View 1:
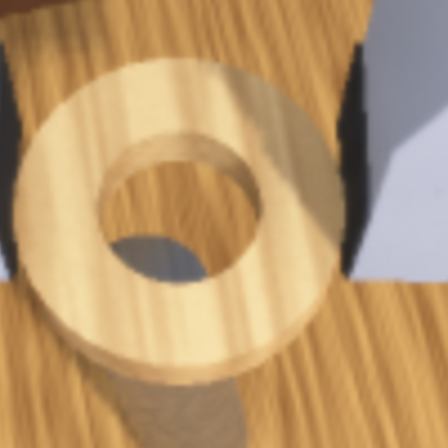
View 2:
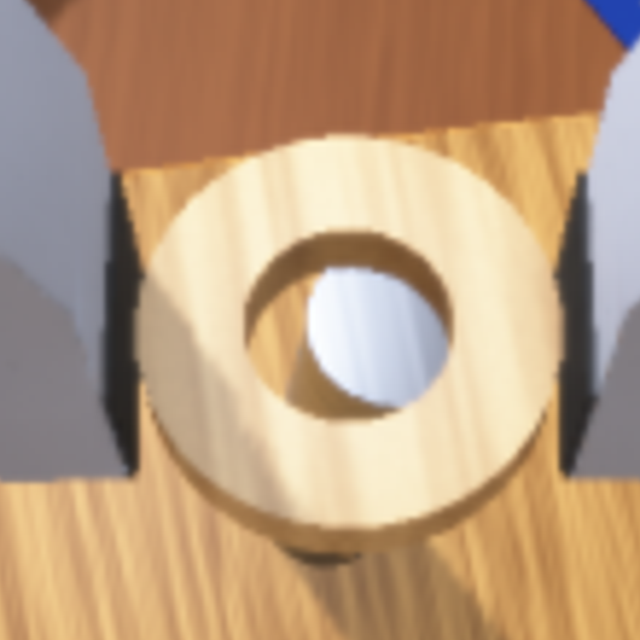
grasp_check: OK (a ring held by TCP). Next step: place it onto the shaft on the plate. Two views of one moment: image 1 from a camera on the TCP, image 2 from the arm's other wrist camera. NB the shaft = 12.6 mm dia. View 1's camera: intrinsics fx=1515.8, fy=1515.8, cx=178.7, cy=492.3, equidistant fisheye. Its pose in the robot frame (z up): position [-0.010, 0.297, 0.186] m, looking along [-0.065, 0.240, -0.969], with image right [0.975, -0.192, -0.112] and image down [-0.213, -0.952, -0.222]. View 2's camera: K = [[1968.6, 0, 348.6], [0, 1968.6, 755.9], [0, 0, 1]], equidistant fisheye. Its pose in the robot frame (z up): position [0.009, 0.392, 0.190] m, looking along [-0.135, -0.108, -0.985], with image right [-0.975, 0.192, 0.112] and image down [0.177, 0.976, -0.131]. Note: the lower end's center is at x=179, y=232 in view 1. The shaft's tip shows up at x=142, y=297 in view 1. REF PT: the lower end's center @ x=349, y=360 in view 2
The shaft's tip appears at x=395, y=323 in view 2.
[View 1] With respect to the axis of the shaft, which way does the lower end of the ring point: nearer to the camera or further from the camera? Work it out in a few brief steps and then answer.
Lower end at x=179, y=232
10 mm back along its center line: x=179, y=191
If it were straight, that would be at x=165, y=186
The difference has a component of 8.5 px nearer to the camera
At about 10.84 px/mm, that's 8.5 / 10.84 = 0.8 mm
Its top leans asin(0.8 / 10) = 5° that way, so its lower end points further from the camera
Answer: further
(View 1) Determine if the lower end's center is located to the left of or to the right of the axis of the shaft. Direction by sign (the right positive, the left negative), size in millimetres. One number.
5.0
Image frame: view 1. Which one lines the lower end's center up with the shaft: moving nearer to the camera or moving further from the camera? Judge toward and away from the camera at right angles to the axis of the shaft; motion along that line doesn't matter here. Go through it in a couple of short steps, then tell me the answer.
View 1: lower end at x=179, y=232, shaft at x=142, y=297
View 2: lower end at x=349, y=360, shaft at x=395, y=323
Let g be the gap along the axis, d the offset away from view 1's camera, and s the offset to the right in view 1
s ≈ 5.0 mm
In view 1 it looks 4.2 mm out along the axis: 0.37 g + 0.93 d - 0.05 s = 4.2
In view 2 it looks -3.6 mm out along the axis: 0.37 g - 0.73 d - 0.57 s = -3.6
Solving: g = 4.2 mm, d = 3.1 mm
Answer: nearer
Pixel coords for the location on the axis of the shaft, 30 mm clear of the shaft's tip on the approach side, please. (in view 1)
x=86, y=157
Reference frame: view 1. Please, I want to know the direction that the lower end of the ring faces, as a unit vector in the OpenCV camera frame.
[0.00, 0.18, 0.98]
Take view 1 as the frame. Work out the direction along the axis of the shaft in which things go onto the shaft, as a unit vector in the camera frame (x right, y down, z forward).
[0.11, 0.22, 0.97]
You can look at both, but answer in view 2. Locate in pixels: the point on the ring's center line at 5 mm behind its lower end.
x=349, y=333
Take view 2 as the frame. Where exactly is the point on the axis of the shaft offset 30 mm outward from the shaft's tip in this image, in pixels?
x=465, y=149
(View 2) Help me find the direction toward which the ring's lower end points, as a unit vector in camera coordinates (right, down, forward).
[0.00, 0.18, 0.98]
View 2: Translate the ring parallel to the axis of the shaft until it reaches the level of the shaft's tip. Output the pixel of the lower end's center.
x=342, y=380
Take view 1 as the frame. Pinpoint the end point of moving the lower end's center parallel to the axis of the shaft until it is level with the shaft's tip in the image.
x=184, y=250
